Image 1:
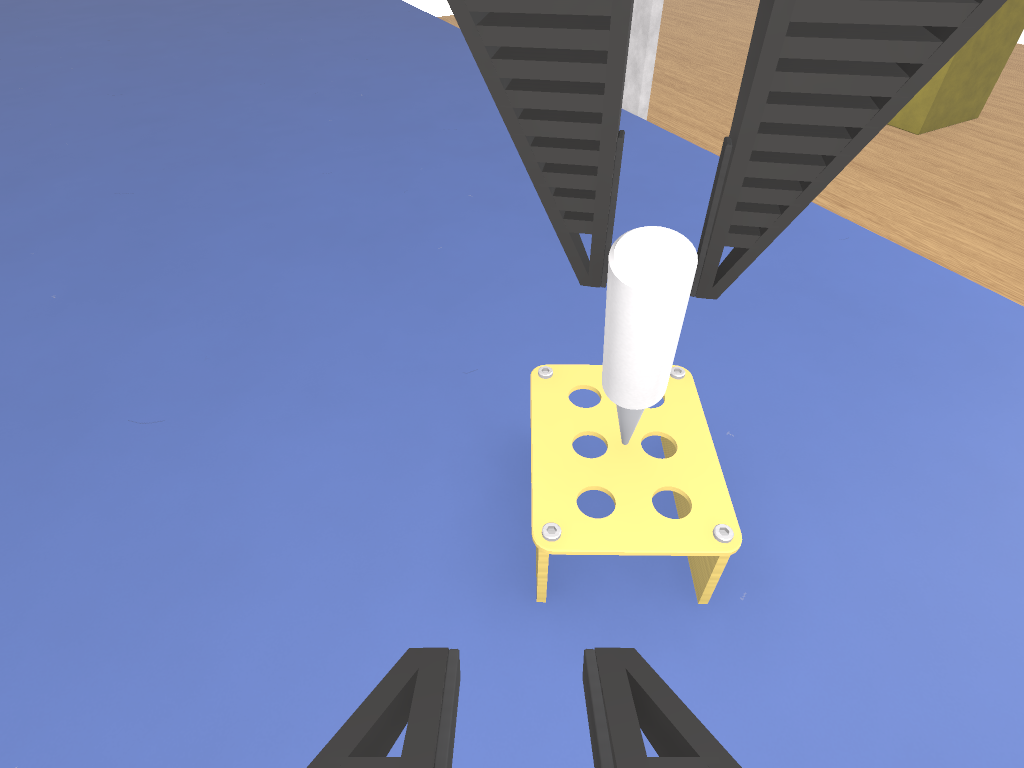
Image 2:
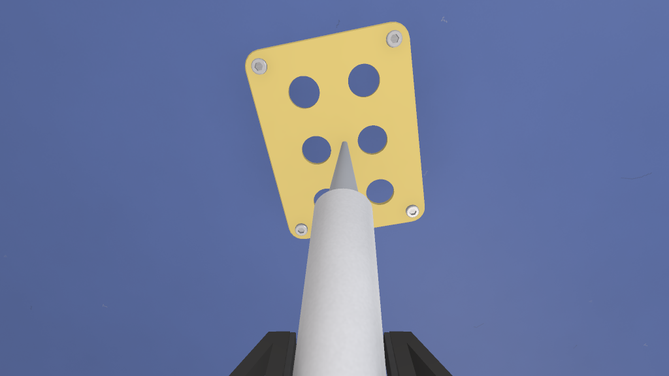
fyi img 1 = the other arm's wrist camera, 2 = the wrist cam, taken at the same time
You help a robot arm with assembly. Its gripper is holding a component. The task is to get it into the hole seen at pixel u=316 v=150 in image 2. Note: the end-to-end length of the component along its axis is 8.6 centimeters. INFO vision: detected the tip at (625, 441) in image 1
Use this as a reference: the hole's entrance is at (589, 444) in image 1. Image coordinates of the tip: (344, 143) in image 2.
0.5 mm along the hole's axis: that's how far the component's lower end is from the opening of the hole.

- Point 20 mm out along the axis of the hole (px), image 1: (595, 400)
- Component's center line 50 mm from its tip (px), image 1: (637, 356)
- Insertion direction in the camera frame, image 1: [0.01, 0.73, 0.68]
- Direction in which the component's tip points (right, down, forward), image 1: [0.10, 0.51, 0.86]
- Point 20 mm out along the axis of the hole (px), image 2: (313, 166)
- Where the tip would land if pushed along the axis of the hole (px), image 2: (344, 143)
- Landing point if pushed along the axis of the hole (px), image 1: (624, 442)

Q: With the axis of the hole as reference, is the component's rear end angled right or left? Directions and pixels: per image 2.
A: Left

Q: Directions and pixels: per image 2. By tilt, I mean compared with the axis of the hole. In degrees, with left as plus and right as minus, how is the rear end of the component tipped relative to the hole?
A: +2°

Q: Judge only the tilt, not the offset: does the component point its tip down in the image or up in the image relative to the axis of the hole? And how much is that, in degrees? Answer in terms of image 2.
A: Up, 17°

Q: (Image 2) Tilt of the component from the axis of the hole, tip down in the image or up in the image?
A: Up

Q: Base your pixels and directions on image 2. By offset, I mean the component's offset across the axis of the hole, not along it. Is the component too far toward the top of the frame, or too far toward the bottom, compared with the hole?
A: Too far toward the top

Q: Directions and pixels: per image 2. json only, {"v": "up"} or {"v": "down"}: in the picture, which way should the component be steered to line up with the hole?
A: {"v": "down"}
